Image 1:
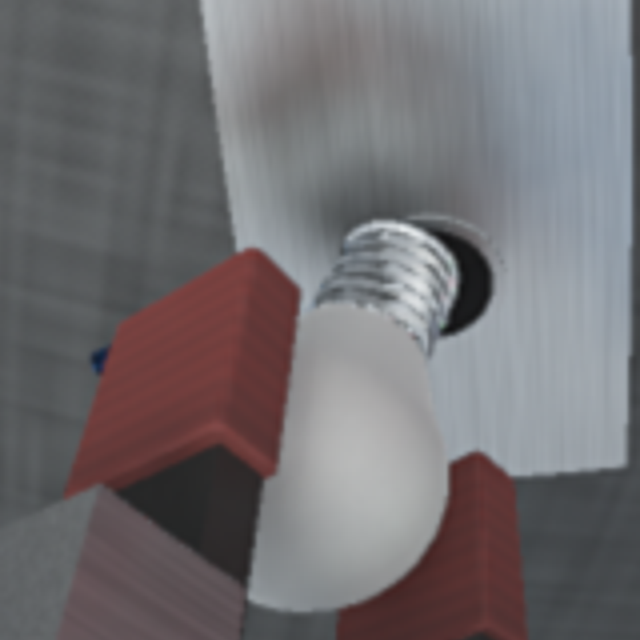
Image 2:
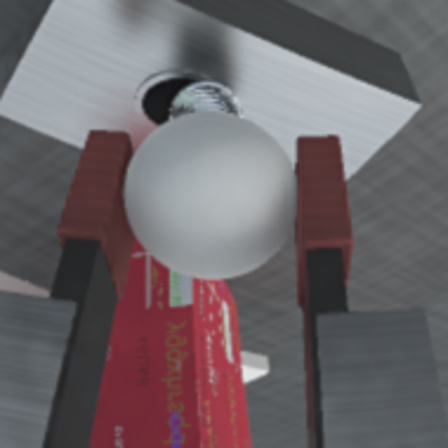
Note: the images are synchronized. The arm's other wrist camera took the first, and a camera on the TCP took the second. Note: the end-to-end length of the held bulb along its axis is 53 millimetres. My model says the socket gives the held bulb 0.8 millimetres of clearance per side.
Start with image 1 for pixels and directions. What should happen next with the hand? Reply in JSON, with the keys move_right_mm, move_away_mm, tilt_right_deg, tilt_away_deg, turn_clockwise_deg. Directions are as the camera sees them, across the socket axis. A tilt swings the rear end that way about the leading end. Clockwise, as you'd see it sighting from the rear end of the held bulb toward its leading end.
{"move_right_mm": 3.9, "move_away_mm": 4.9, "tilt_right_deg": 16, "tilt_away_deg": -12, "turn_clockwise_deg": 0}
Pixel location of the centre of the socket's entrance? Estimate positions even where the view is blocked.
(428, 286)
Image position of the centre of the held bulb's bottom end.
(400, 266)
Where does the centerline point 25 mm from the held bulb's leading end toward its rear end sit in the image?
(338, 399)
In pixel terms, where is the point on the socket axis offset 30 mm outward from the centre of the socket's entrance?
(428, 420)
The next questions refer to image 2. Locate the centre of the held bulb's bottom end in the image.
(206, 112)
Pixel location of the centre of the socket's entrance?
(179, 105)
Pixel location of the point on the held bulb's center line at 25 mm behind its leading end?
(209, 164)
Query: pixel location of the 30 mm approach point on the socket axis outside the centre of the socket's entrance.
(180, 204)
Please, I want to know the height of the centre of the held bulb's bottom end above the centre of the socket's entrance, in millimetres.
2.7 mm
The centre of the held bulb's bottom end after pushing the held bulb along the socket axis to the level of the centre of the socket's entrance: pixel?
(205, 104)
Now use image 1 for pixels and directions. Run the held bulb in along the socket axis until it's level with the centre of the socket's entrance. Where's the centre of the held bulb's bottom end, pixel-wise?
(400, 255)
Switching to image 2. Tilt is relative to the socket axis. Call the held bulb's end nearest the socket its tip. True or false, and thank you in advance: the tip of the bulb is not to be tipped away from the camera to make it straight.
True
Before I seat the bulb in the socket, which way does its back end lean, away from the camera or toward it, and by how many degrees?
Toward the camera, by 20 degrees.
